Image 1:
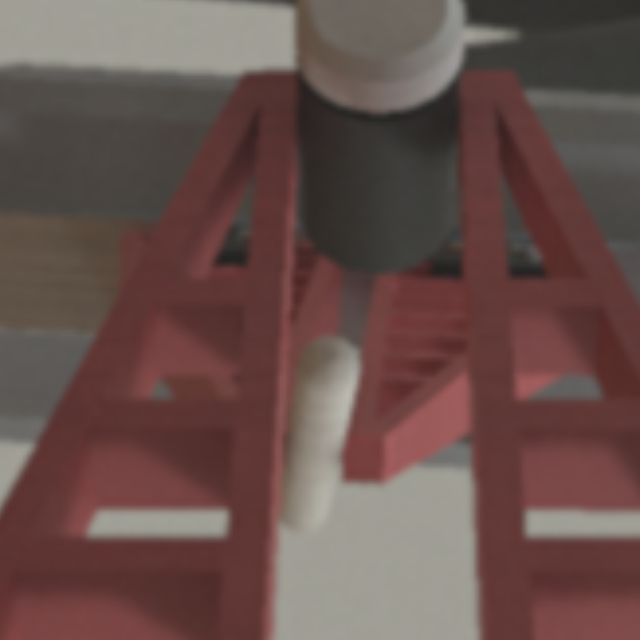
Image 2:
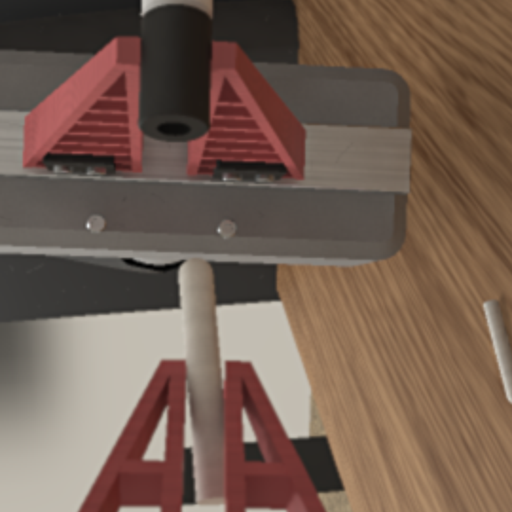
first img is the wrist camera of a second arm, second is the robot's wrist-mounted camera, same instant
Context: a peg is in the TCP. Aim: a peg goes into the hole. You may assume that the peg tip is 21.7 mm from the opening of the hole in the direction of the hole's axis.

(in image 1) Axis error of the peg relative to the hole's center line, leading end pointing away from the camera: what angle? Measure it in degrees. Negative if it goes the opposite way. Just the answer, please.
-8

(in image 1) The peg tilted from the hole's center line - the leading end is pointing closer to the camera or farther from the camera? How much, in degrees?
Closer, 8°

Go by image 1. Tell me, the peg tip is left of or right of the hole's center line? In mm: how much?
Left, 4 mm

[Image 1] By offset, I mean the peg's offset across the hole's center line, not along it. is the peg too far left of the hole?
yes

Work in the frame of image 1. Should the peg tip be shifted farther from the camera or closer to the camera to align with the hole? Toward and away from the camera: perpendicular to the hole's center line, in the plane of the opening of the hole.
Closer

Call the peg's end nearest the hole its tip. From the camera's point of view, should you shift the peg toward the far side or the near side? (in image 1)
The near side
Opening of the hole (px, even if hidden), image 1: [377, 213]
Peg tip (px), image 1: [331, 354]
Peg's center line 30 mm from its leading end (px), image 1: [306, 481]
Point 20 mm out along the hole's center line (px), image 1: [375, 354]
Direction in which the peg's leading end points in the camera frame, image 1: [0.10, -0.54, -0.84]
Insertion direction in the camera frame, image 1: [0.01, -0.65, -0.76]
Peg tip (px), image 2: [194, 259]
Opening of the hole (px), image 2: [174, 129]
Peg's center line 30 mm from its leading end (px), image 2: [210, 451]
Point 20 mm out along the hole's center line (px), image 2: [170, 249]
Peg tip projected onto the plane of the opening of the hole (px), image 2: [197, 127]
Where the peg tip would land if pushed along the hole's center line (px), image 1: [328, 202]

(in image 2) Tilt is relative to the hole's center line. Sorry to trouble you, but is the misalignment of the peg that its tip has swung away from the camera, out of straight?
Yes

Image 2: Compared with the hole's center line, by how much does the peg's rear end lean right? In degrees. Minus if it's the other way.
5
